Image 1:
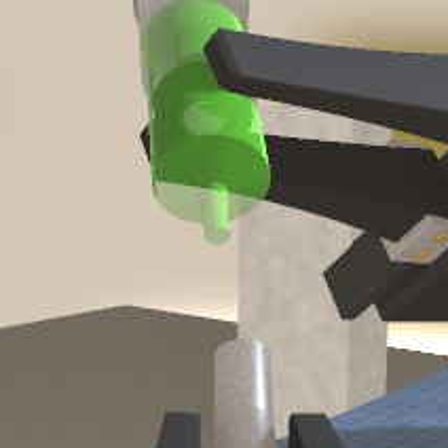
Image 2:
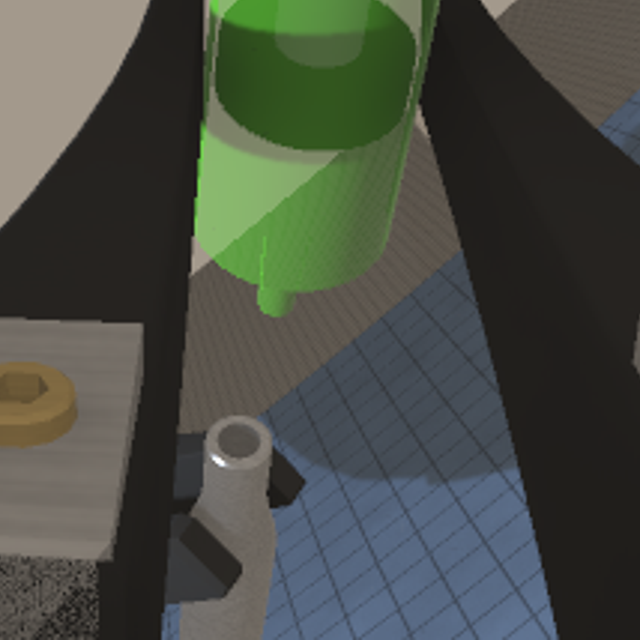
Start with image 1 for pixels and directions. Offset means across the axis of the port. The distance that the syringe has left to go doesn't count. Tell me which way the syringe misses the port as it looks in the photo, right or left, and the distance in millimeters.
Left, 3.5 millimeters

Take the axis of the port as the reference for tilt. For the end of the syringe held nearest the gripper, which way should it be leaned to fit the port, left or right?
right

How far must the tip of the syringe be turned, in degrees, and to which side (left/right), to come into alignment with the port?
4 degrees, left

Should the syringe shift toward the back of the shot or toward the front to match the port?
Toward the front
